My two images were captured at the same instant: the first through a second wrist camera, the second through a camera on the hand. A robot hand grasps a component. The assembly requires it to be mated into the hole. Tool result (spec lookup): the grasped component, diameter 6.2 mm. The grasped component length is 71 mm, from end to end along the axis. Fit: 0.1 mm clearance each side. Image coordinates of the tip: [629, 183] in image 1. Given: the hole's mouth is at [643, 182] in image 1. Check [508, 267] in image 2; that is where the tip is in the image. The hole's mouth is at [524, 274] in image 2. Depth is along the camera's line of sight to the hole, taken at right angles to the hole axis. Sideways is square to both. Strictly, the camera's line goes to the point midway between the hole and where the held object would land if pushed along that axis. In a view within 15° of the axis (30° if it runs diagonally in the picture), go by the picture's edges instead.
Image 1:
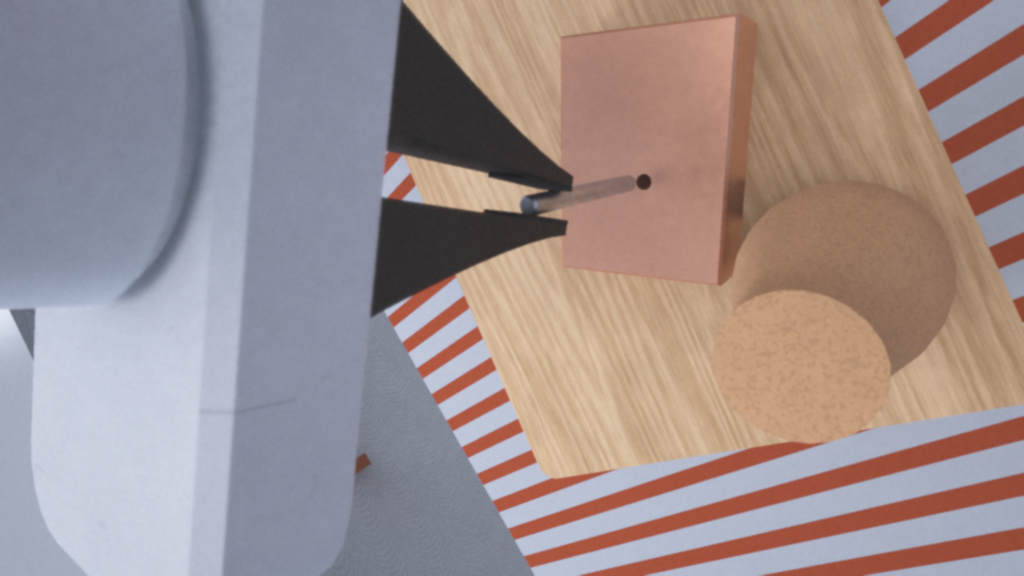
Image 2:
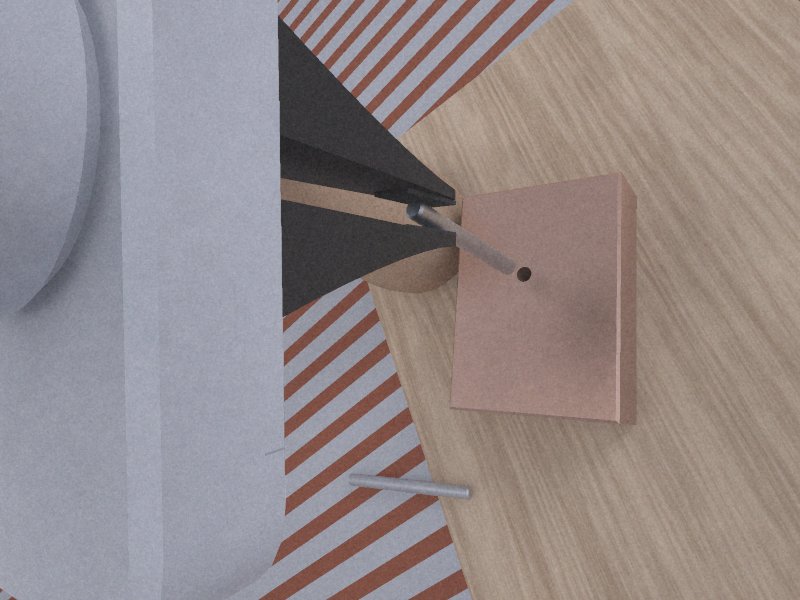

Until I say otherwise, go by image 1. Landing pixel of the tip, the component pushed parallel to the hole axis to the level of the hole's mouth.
[644, 179]
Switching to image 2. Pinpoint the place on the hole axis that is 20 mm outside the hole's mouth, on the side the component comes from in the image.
[504, 262]
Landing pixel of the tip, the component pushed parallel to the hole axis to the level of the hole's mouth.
[523, 276]
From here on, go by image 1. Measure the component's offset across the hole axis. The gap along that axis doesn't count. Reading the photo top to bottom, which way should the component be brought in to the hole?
Toward the bottom
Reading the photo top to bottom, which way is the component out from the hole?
Toward the top
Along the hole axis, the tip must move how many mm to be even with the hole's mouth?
15.4 mm
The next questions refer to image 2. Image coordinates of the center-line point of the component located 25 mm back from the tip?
[481, 250]
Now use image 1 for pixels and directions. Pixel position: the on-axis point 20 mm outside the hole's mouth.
[623, 186]
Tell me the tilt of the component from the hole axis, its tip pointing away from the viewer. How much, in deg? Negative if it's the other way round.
0
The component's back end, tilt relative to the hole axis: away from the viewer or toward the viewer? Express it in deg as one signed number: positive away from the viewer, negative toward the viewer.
0
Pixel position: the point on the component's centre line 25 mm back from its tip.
[599, 189]
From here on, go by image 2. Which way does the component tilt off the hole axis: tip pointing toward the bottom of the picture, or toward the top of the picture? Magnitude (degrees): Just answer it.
0°
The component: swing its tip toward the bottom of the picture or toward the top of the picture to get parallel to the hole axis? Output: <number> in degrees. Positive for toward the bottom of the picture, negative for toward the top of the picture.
0
